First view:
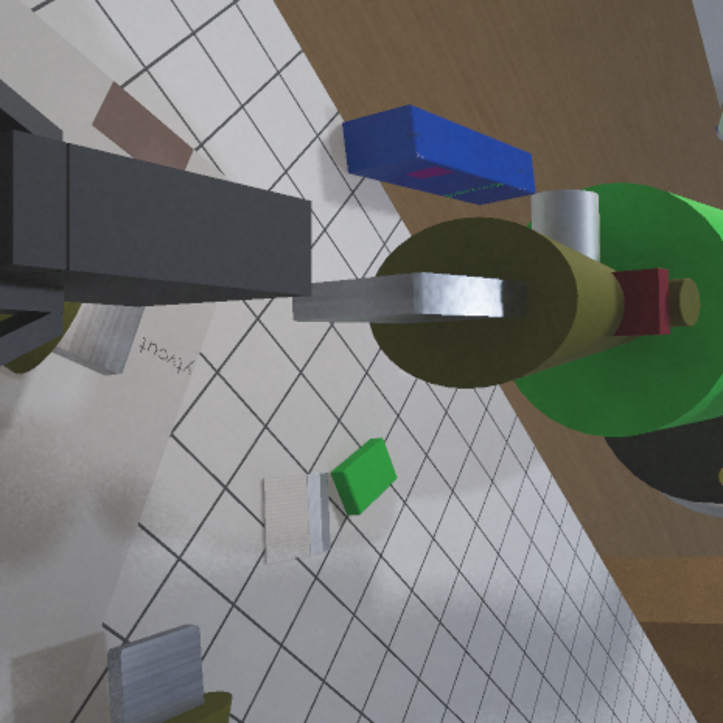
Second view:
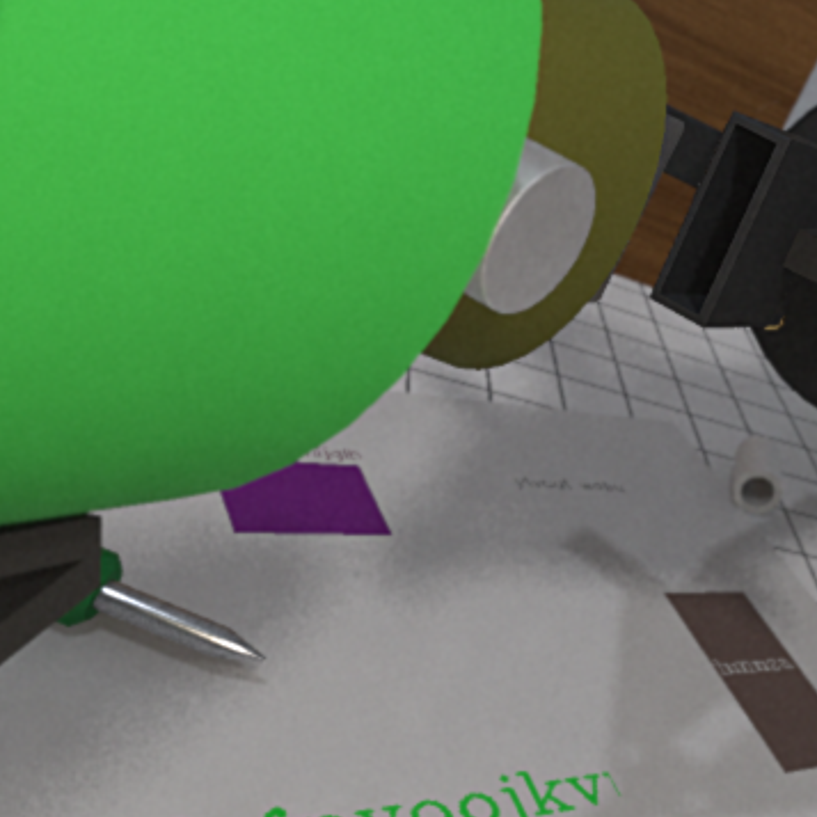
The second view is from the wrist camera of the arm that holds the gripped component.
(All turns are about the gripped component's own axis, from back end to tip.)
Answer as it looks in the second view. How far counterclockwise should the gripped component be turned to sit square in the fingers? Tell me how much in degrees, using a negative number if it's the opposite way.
26

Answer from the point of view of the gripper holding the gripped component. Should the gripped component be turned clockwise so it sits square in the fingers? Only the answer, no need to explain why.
No

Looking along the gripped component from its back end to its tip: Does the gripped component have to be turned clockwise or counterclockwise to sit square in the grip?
Counterclockwise

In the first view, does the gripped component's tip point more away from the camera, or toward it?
Toward

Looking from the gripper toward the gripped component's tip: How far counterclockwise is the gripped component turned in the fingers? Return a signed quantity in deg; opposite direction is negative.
-26
